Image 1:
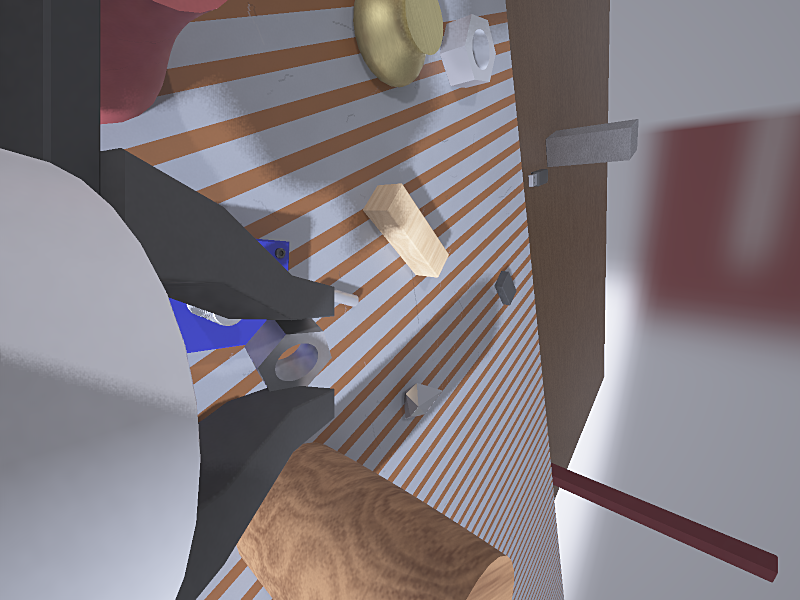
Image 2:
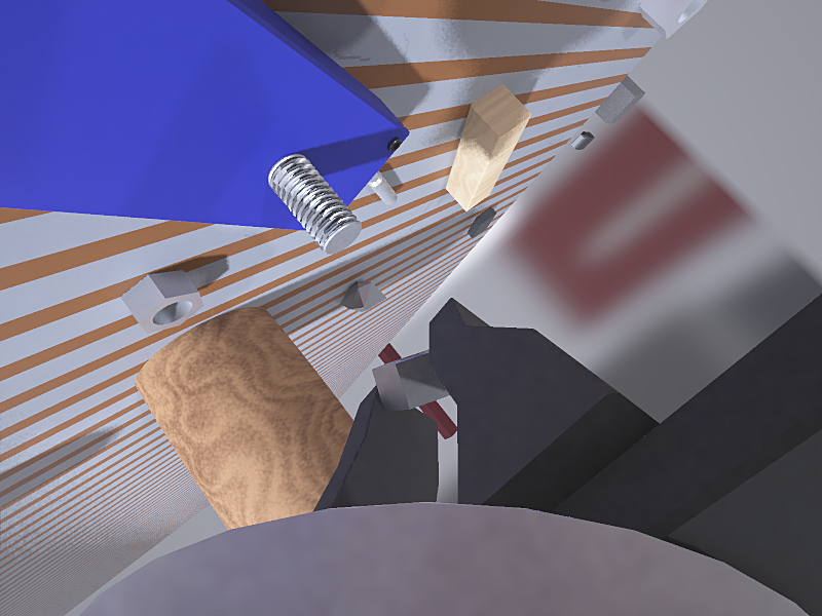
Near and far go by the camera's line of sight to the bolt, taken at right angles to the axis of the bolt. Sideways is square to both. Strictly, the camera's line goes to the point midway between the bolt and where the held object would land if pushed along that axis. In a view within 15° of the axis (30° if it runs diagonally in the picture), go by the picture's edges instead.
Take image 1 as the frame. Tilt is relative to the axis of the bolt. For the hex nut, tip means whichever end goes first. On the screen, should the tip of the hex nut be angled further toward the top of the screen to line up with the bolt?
No
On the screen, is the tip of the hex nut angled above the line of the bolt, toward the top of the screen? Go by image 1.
Yes
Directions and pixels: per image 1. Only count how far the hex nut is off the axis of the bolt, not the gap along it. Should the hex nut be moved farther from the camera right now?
No
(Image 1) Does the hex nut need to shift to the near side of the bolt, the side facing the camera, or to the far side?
near
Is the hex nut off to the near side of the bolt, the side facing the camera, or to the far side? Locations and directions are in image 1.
far
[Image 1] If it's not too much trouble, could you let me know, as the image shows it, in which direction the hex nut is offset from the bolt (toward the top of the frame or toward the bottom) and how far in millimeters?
Toward the bottom of the frame, 4.0 mm
